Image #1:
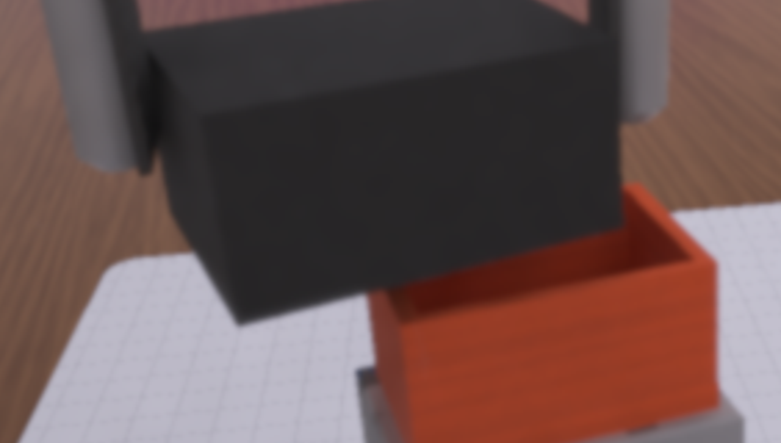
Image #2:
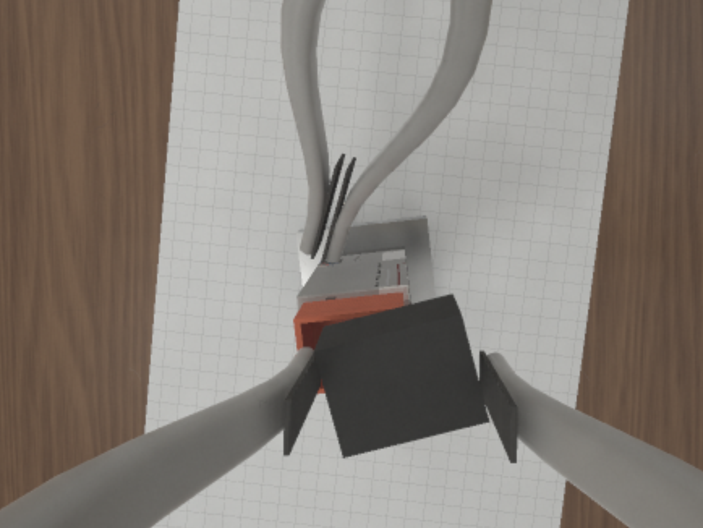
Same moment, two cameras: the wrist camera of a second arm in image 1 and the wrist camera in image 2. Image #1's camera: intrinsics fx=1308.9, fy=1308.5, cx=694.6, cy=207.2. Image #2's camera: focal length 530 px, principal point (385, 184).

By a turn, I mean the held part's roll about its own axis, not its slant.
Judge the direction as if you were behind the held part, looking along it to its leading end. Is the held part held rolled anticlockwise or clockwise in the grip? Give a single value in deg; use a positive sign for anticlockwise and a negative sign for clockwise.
15.8
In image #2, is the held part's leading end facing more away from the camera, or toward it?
away
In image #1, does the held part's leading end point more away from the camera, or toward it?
away
